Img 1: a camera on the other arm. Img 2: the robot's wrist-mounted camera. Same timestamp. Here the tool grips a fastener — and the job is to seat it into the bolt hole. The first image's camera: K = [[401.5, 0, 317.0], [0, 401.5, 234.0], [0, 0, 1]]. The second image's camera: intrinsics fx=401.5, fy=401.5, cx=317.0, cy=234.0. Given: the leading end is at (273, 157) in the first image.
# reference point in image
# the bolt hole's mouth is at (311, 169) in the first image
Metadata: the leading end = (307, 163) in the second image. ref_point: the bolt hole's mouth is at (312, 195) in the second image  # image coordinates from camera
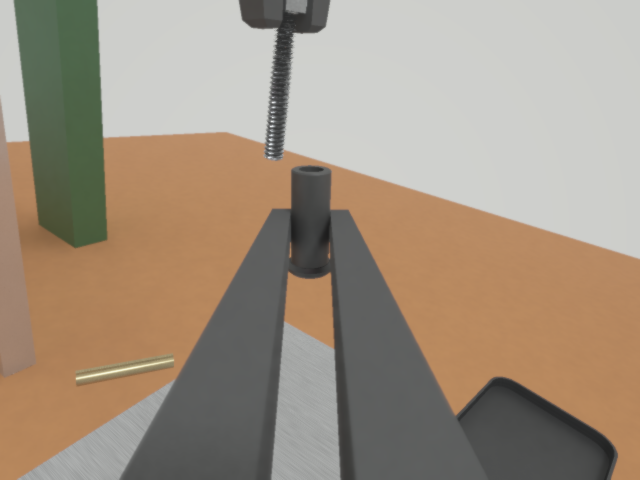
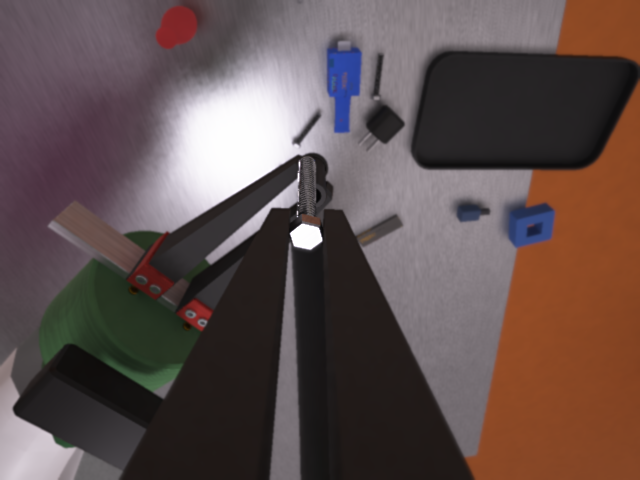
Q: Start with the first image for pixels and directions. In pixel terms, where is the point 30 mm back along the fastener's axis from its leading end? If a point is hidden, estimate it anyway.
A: (283, 46)
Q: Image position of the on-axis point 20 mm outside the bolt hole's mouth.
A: (312, 93)
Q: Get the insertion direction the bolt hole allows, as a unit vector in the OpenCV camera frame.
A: [-0.02, 0.93, 0.37]
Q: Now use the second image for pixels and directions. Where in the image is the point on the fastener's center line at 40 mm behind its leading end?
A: (306, 231)
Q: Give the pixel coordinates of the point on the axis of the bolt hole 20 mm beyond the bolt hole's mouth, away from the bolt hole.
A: (312, 220)
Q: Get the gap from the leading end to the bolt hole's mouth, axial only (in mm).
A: 1.4 mm
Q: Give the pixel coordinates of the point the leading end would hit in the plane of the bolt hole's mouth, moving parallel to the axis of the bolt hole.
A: (307, 161)
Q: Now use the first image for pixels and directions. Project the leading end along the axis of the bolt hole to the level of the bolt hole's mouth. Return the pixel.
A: (273, 162)
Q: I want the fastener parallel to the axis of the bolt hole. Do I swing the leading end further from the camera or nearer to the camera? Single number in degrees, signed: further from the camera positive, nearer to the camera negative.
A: -6
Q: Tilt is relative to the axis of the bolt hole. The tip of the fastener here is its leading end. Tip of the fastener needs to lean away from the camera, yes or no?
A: No
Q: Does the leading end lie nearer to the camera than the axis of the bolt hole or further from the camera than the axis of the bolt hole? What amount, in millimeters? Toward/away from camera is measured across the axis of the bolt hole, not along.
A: further, 8.7 mm
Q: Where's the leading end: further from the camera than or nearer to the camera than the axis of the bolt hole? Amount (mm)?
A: further, 8.7 mm
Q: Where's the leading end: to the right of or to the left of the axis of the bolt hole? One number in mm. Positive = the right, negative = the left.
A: -10.9
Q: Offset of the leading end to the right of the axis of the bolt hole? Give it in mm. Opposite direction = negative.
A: -10.9
